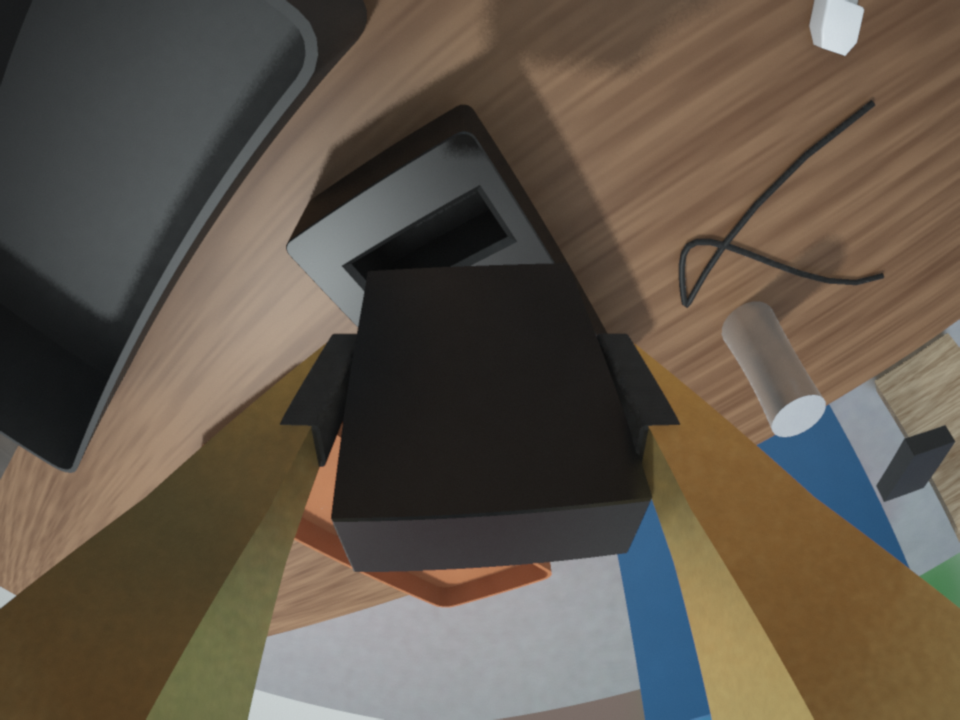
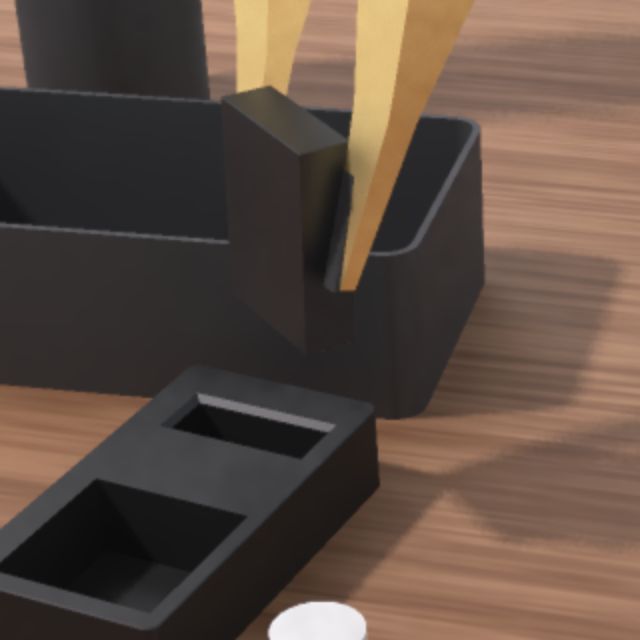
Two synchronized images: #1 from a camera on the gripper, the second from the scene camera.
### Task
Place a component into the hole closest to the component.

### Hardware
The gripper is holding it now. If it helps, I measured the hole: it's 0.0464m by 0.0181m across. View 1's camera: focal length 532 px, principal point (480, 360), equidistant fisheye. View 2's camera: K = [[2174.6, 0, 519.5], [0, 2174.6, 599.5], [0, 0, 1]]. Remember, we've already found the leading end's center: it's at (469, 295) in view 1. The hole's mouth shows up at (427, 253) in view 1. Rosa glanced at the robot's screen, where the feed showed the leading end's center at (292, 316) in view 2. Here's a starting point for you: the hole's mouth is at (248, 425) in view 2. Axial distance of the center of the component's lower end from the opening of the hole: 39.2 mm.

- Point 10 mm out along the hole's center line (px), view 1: (425, 271)
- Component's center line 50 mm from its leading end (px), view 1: (486, 472)
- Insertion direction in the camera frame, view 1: [-0.03, -0.68, 0.73]
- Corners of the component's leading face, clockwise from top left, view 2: (231, 292), (278, 279), (354, 341), (305, 356)
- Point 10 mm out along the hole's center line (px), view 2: (245, 397)
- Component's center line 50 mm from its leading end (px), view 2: (286, 162)
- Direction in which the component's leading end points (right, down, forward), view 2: [-0.03, 0.80, 0.59]
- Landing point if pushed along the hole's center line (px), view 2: (301, 430)
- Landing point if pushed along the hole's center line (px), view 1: (467, 217)
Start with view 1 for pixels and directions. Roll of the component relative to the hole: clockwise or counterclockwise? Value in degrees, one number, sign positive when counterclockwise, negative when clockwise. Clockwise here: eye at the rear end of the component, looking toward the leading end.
-31
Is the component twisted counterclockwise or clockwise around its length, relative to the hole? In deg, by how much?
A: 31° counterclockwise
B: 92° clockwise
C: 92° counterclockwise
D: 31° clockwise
D
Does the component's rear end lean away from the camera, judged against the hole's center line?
No
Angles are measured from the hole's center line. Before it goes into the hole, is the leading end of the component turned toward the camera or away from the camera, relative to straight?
away
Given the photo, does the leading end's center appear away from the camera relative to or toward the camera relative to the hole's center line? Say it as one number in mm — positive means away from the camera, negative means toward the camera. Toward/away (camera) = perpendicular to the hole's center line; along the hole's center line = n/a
-13
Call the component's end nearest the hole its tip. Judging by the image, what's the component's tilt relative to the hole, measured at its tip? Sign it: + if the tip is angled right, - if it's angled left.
-2°
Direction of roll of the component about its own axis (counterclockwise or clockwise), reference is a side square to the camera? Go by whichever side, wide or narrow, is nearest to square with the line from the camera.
Clockwise
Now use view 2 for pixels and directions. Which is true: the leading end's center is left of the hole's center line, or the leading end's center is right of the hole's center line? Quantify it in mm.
Right, 16 mm
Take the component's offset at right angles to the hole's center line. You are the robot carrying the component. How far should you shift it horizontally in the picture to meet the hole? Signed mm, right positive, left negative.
-16 mm
